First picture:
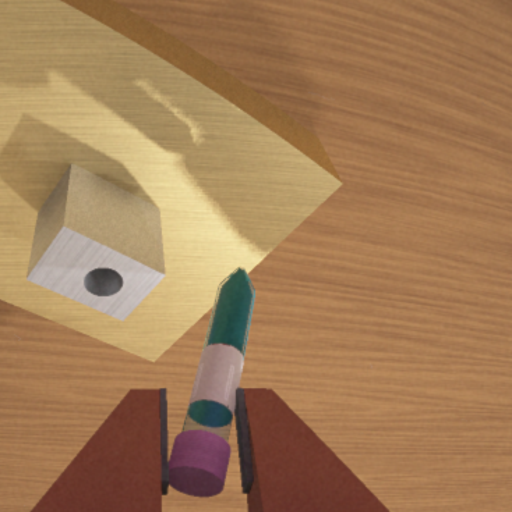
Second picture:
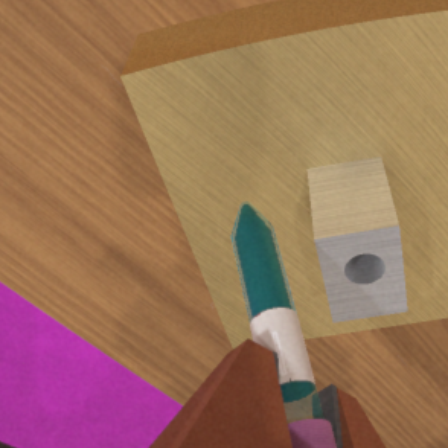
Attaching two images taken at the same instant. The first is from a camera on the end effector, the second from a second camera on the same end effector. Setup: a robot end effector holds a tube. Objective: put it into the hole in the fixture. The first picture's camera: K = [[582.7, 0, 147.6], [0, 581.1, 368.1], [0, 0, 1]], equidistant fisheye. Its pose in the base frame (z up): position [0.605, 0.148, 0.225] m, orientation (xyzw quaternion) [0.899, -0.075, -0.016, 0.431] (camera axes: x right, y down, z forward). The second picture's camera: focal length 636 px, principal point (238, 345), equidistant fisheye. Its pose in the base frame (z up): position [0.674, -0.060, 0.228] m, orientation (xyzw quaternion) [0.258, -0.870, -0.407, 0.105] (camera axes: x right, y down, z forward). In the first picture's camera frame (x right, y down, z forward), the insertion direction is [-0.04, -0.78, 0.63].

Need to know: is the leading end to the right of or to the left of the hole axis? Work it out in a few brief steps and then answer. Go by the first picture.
Leading end at (241, 270), hole at (103, 282)
Gap along the axis ≈ 1.5 mm
Pushed straight in, it lands at (240, 266)
Its miss has a component of 138.4 px to the right
Scale that way ≈ 3.25 px/mm
Offset = 138.4 / 3.25 = 42.6 mm
Answer: right
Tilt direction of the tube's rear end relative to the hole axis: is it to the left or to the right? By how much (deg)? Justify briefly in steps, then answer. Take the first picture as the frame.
Leading end at (241, 270)
50 mm back along its center line: (213, 397)
If it were straight, that would be at (268, 403)
The difference has a component of 54.4 px to the left
At about 3.98 px/mm, that's 54.4 / 3.98 = 13.7 mm
Its rear end leans asin(13.7 / 50) = 16° that way, so its leading end points to the right
Answer: left, 16°
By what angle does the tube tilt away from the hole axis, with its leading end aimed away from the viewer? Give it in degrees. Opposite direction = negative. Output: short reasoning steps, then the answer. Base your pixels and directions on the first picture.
If it were straight, the tube would be seen about 43° from end-on
It's seen about 40° from end-on
Its rear end leans 43 - 40 = 3° toward the viewer, so its leading end points away from the viewer
Answer: +3
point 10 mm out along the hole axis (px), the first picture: (102, 304)
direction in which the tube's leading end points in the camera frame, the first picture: [0.24, -0.75, 0.62]
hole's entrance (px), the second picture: (364, 269)
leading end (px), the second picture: (245, 204)
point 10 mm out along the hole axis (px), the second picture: (368, 293)
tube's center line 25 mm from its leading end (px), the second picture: (264, 280)
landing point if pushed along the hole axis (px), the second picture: (245, 201)
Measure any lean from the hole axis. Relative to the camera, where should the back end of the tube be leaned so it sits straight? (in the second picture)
Toward the camera
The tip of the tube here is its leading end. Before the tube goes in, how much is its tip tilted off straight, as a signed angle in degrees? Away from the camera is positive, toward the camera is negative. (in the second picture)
-13°
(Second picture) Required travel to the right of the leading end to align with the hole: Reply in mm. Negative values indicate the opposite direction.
+31.9
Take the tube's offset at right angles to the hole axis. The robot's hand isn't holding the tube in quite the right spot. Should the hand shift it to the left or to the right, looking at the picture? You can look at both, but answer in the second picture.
It should shift it to the right.
